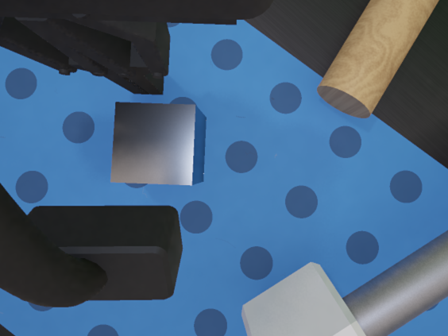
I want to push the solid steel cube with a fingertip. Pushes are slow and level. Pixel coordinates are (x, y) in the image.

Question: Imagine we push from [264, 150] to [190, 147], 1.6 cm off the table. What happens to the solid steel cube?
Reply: It slides along with almost no turn.
